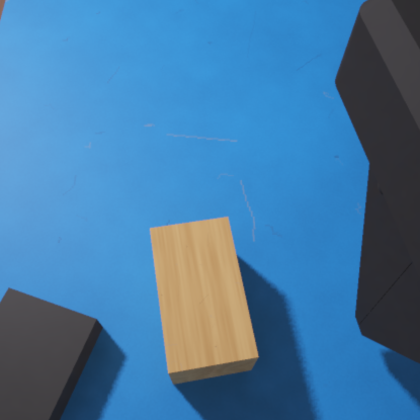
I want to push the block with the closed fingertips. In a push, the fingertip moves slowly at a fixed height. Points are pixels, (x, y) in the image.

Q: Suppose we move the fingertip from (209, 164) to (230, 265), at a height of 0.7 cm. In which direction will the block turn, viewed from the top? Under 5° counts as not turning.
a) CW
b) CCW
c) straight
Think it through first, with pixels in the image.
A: In the image, it goes mostly down.
The center of mass is at (200, 299). Projected to the push's height, it's at (200, 304).
The push's line passes right of the center of mass.
Pushing down, right of the center of mass, turns it clockwise.
Answer: a
